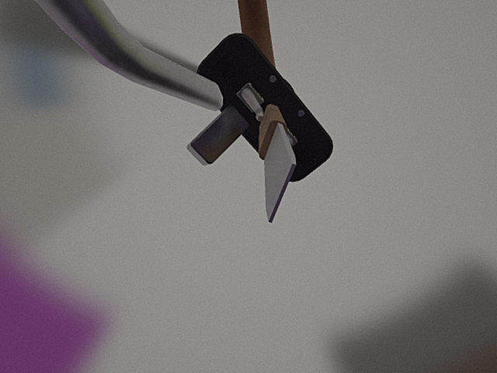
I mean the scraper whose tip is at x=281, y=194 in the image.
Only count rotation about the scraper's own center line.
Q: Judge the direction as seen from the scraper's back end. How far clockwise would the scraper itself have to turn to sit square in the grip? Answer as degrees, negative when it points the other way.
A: -29.3
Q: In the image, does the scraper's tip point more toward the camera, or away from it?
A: Toward
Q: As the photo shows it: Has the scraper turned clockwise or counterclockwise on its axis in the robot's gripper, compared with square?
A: Counterclockwise
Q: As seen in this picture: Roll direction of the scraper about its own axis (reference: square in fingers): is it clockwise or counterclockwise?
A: Counterclockwise
